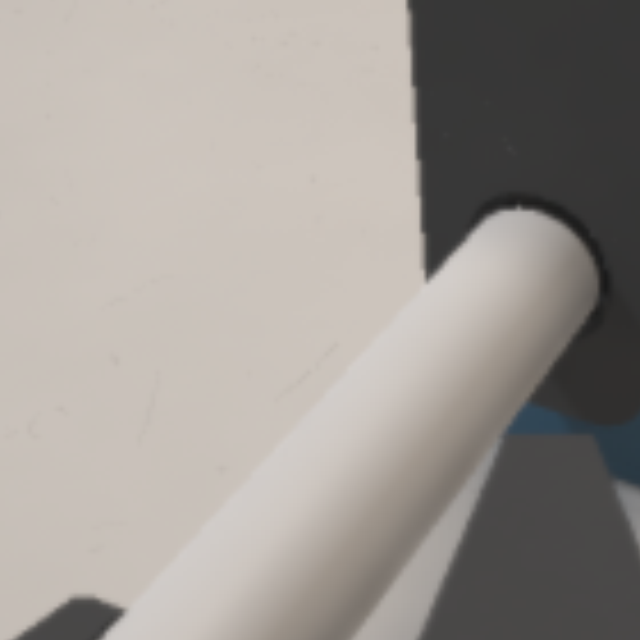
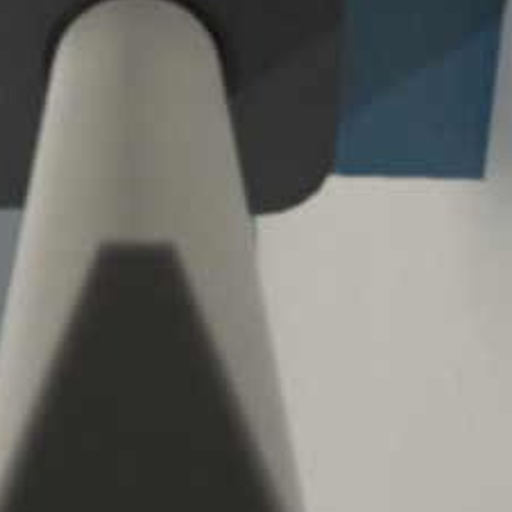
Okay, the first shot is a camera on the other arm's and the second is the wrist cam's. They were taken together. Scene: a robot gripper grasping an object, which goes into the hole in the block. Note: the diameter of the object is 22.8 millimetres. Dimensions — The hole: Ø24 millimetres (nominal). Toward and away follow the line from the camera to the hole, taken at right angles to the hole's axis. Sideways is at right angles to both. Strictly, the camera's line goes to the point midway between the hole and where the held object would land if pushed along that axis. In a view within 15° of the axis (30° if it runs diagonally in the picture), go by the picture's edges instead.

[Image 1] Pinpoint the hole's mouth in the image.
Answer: [537, 268]
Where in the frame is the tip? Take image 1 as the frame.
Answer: [534, 269]
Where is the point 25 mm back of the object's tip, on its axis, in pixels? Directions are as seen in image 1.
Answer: [461, 359]
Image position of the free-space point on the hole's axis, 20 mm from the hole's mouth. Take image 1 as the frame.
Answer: [472, 330]
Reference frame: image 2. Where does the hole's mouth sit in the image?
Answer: [140, 71]
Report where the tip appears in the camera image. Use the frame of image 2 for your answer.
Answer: [136, 74]
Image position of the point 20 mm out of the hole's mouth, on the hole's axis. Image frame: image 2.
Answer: [131, 137]
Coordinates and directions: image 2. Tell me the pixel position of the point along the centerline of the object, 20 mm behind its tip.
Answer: [136, 131]
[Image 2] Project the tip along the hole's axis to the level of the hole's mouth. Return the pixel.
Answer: [137, 71]
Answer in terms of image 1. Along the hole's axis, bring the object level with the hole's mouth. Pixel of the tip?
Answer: [537, 266]
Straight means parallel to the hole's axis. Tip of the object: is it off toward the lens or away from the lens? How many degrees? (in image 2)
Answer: Away from the lens, 4°
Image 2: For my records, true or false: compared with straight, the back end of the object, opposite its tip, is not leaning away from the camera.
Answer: True
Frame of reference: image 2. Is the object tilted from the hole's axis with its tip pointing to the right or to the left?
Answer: Left
